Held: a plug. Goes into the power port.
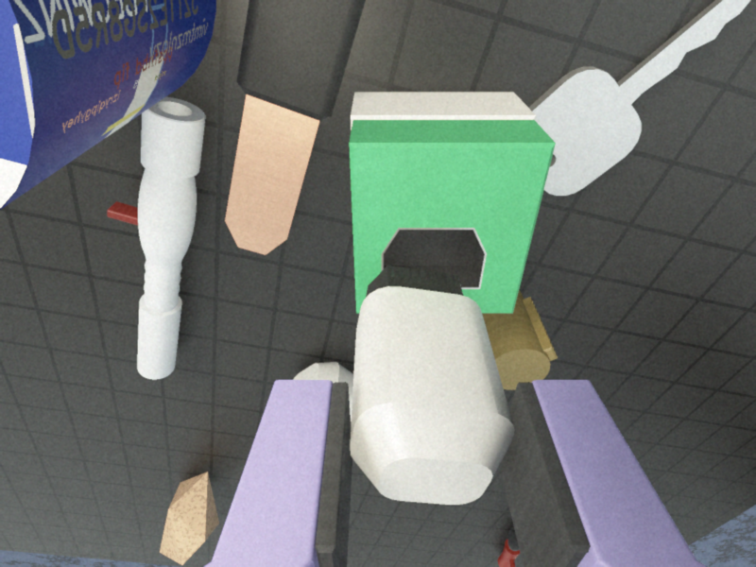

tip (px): (415, 296)
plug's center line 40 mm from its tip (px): (433, 477)
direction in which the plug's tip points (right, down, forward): [0.00, -0.61, 0.80]
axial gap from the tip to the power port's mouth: 0.48 cm
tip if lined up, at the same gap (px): (435, 273)
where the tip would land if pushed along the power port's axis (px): (413, 282)
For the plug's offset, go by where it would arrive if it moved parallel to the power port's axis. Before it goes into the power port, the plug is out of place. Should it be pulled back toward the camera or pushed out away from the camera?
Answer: Pulled back
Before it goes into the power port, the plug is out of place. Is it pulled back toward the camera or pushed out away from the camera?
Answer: Pushed out
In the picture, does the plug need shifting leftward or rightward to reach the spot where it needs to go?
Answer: It needs shifting rightward.
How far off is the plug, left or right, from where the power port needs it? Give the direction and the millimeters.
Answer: 4.9 mm left
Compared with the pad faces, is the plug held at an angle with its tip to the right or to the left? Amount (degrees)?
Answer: 0 degrees
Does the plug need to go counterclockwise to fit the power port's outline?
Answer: Yes
